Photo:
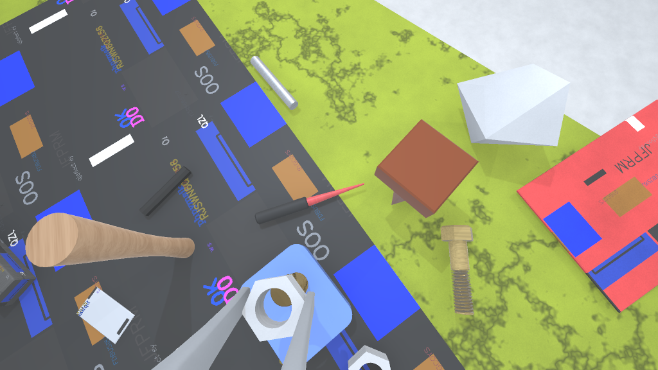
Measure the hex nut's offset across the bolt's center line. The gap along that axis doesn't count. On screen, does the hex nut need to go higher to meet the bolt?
Yes
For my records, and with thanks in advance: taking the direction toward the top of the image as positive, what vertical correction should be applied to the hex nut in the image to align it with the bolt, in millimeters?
+4.8 mm
